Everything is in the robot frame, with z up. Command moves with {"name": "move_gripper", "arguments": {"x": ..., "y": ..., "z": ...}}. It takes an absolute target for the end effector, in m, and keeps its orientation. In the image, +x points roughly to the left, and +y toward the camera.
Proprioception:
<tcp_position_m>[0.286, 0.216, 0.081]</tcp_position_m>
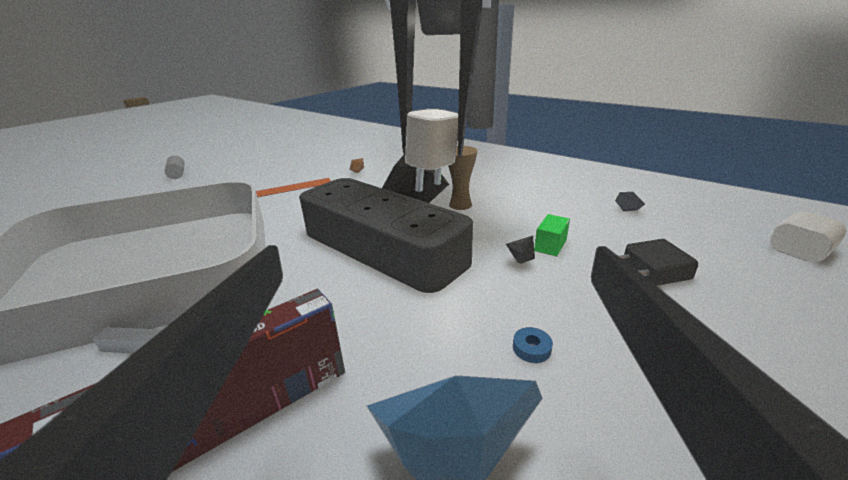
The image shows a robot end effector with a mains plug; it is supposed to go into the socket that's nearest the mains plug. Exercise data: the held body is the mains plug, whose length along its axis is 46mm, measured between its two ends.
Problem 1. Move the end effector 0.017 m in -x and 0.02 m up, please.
{"name": "move_gripper", "arguments": {"x": 0.269, "y": 0.216, "z": 0.101}}
